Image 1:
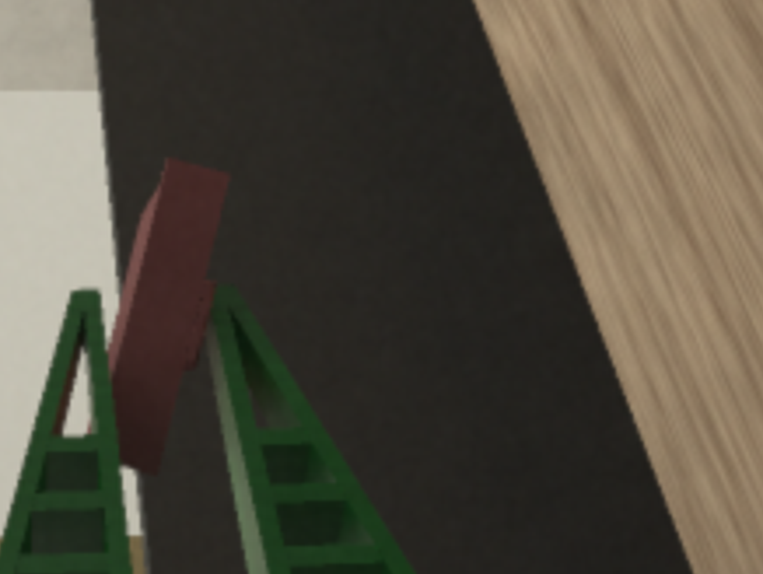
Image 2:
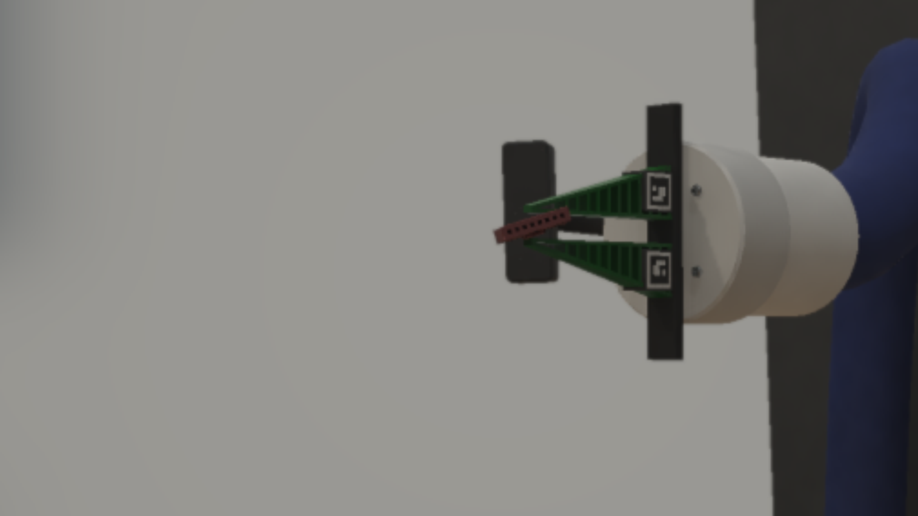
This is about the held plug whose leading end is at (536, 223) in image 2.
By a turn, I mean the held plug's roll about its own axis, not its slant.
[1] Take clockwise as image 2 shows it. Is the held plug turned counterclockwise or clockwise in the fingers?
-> Counterclockwise

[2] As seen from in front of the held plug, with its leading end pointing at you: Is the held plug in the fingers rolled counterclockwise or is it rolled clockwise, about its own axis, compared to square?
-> Counterclockwise

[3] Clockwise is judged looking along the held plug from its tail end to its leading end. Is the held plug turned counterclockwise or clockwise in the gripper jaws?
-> Clockwise

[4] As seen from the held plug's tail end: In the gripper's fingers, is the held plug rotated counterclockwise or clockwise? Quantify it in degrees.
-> 17 degrees clockwise
